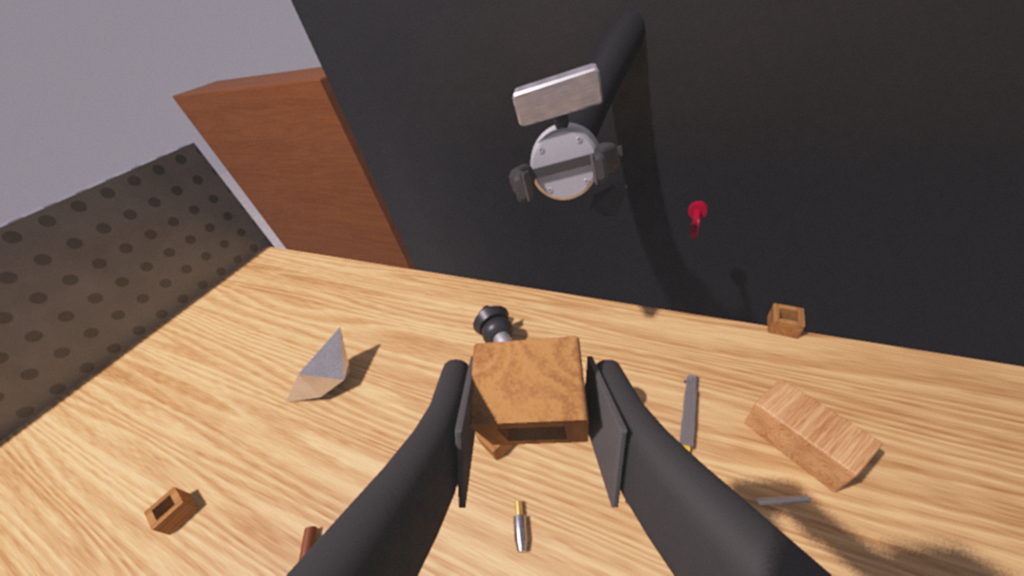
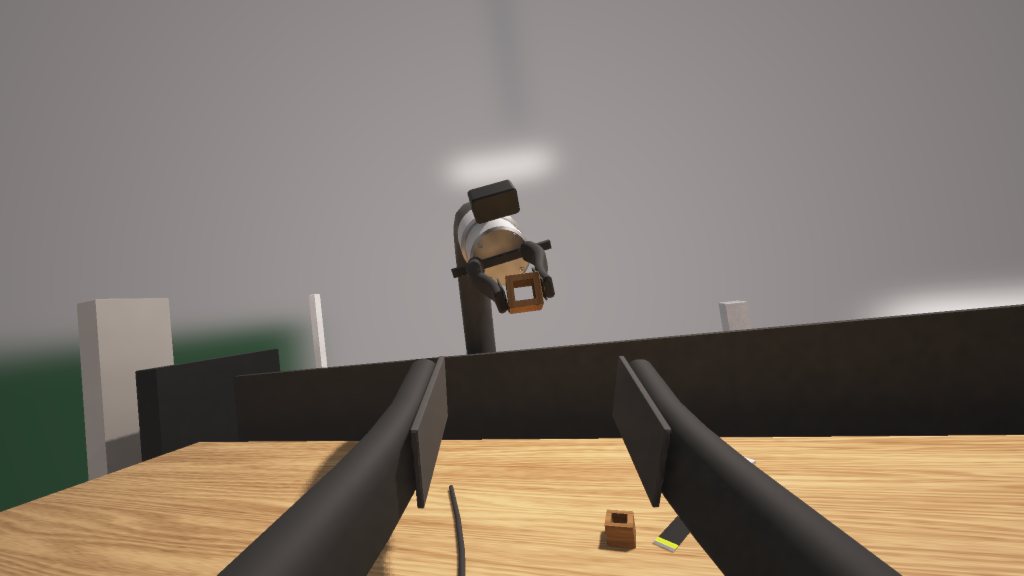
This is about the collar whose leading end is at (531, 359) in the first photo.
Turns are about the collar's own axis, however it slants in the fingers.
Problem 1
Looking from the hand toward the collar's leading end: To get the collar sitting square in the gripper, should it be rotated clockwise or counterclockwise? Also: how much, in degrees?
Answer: 11° clockwise

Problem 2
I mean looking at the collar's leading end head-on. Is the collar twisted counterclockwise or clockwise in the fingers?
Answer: Clockwise

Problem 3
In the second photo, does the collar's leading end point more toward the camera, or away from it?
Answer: Toward
